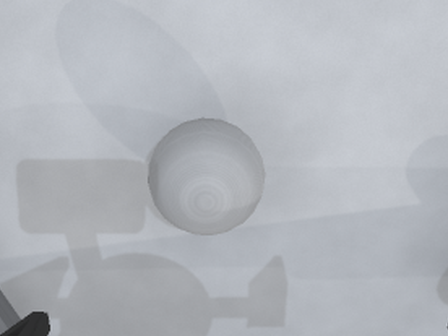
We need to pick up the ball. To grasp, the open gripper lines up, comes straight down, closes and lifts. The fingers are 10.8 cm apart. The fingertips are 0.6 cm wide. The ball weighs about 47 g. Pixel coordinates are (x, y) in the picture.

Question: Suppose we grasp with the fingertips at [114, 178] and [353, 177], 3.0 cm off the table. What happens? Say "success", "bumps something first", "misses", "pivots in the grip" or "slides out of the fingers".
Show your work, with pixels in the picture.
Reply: Way in: clear.
The fingers overlap it by 2.3 cm from their tips.
Width at the pads: 5.1 cm
Once gripped, the pads press on it about 10° from head-on.
Weight: about 47 g
Center of mass: [206, 177], 0.2 cm horizontally from the middle of where it's gripped
The pads can hold that.
Answer: success
